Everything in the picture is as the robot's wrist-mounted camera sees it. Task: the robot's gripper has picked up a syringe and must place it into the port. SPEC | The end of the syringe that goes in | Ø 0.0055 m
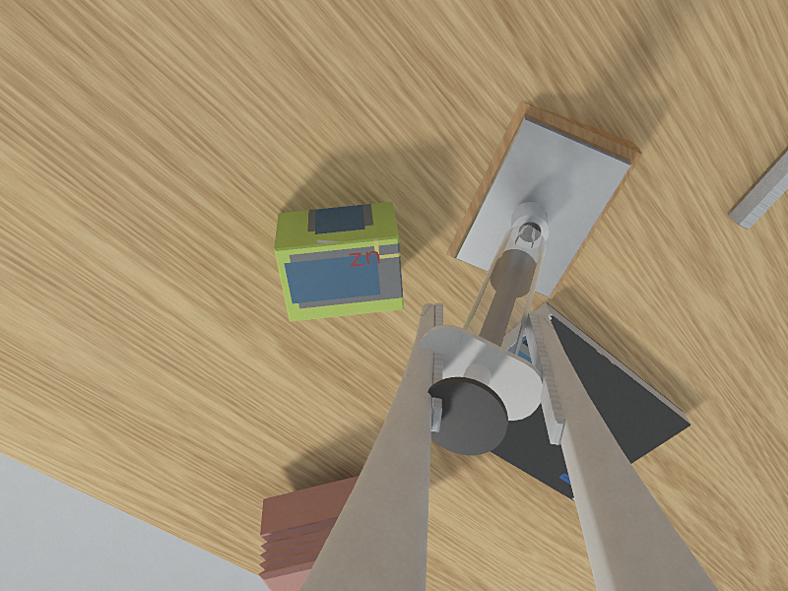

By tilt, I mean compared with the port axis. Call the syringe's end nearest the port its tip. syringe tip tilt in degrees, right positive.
7.0

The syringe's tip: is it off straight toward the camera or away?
Away, by 5.6°.

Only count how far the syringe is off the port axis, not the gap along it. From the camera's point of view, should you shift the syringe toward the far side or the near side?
The far side

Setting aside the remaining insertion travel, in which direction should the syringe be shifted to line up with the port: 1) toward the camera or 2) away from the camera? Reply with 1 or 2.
2
